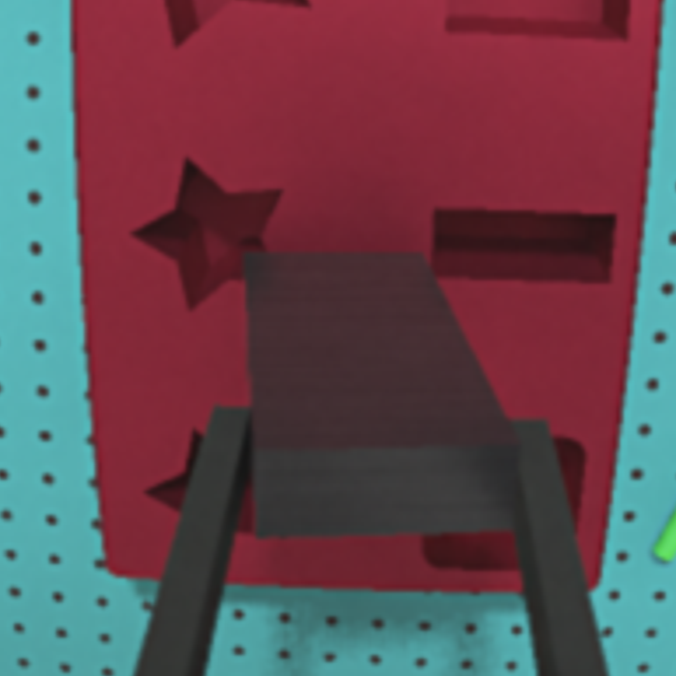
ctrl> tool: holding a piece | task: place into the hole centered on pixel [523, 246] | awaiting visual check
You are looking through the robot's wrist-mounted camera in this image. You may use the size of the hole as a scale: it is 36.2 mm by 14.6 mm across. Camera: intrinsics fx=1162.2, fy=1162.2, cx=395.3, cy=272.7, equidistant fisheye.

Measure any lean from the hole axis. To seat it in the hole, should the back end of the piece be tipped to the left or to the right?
left
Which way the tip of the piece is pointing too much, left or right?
It points too much to the left.
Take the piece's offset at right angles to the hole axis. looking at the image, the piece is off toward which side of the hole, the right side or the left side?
the left side
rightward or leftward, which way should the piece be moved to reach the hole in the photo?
rightward
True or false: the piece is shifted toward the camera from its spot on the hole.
False
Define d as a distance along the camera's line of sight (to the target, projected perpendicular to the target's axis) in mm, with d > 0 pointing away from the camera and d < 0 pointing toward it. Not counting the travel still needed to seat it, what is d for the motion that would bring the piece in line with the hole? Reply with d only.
-3.2
